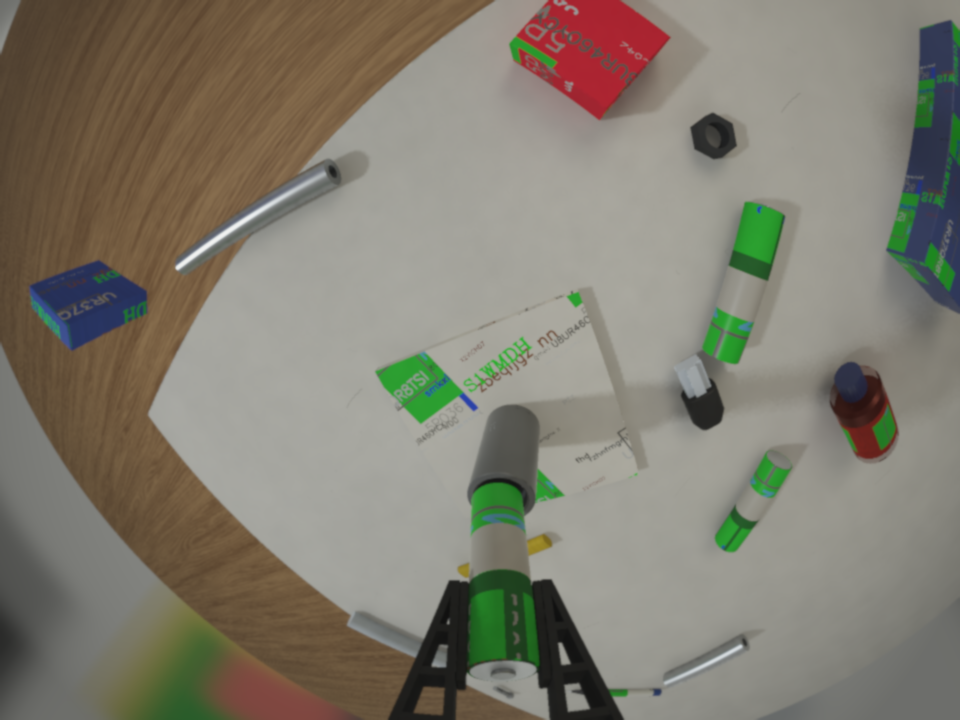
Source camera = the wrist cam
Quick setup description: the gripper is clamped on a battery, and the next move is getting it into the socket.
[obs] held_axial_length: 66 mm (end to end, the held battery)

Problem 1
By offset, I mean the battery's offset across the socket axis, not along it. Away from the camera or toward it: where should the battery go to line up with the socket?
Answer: Away from it
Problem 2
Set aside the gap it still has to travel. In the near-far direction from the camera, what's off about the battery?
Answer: It's too near the camera.
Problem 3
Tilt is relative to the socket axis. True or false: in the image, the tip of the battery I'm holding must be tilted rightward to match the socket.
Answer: True
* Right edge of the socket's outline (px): [526, 502]
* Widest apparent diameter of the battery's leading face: 51 px
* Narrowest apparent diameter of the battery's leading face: 35 px
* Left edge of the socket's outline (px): [474, 494]
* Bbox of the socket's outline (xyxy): [474, 479, 527, 516]
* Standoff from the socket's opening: 2.4 mm
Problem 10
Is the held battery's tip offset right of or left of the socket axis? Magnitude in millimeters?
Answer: Left, 1.3 mm
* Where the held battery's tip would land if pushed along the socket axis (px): [497, 496]
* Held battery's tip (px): [496, 500]
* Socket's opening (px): [500, 498]
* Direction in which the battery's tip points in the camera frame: [0.01, -0.41, 0.91]
